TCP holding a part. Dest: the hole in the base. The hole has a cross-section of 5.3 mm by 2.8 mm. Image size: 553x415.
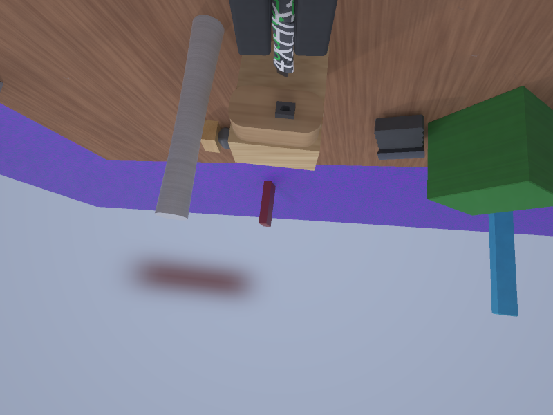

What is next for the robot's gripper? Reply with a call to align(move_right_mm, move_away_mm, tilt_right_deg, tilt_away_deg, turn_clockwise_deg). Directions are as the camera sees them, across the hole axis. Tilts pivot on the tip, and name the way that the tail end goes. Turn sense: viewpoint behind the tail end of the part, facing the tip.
align(1.1, 3.6, 0, 8, -21)
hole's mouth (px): [285, 108]
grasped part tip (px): [283, 73]
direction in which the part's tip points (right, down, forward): [0.01, 0.10, 0.99]
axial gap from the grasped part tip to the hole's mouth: 32.3 mm
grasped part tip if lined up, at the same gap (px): [286, 65]
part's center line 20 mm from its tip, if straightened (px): [284, 35]
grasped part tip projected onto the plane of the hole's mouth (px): [283, 114]
